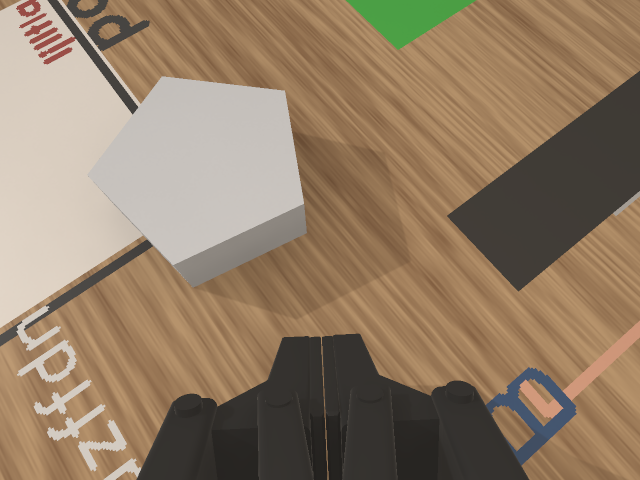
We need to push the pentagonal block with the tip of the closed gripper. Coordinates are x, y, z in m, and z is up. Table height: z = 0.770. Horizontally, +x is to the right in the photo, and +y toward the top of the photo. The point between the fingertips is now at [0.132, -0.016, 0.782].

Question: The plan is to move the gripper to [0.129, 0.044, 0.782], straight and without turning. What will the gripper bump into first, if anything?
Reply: The pentagonal block
